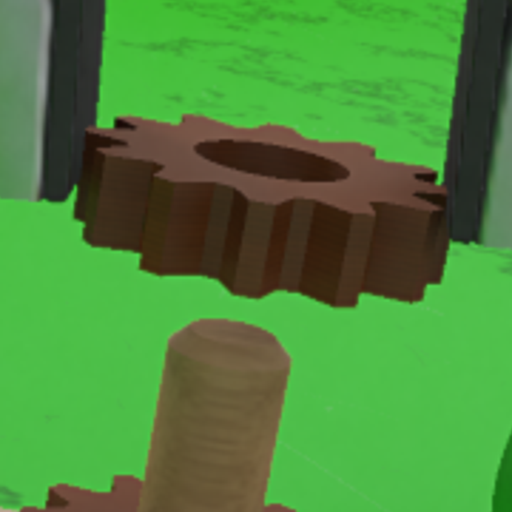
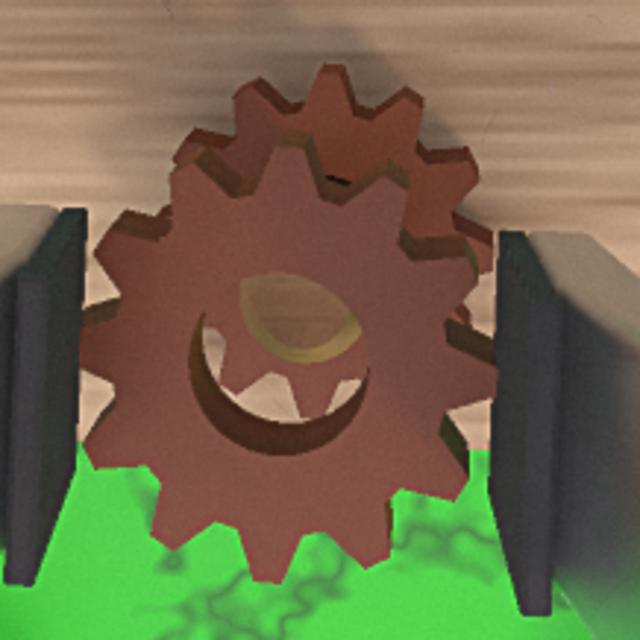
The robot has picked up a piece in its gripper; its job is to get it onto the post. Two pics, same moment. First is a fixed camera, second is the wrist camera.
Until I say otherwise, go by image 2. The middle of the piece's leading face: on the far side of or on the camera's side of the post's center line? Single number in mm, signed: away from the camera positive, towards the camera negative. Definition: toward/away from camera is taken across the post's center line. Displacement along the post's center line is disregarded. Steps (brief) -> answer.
Image 2: leading end at (287, 335), post at (302, 301)
Image 1: leading end at (255, 249), post at (233, 332)
Let g be the gap along the axis, d the offset away from image 2's camera, and s the offset to the right in image 2
s ≈ -0.4 mm
In image 2 it looks 2.9 mm out along the axis: 0.26 g + 0.97 d = 2.9
In image 1 it looks 7.7 mm out along the axis: 0.96 g + 0.27 d + 0.07 s = 7.7
Solving: g = 7.8 mm, d = 0.9 mm
Final answer: 0.9

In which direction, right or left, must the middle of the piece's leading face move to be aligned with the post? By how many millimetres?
Right, 0.4 mm
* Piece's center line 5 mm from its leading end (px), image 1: (265, 195)
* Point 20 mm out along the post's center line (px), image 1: (273, 116)
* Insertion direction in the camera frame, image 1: [-0.14, 0.93, 0.34]
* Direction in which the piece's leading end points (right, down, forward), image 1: [-0.14, 0.93, 0.34]
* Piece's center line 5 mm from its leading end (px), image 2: (282, 352)
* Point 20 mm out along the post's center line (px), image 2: (281, 369)
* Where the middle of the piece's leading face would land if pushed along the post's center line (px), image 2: (295, 310)
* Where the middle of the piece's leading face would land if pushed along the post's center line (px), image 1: (240, 331)
